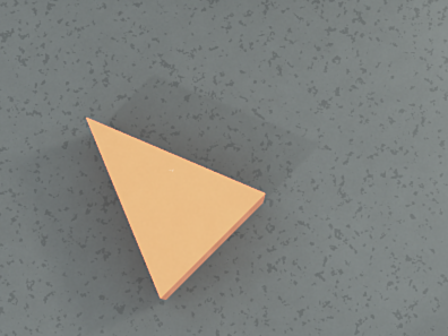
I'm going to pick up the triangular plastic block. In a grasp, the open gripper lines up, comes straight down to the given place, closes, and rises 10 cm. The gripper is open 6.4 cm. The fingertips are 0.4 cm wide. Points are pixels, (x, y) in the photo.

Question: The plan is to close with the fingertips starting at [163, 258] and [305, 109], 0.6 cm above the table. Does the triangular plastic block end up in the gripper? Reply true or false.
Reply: false
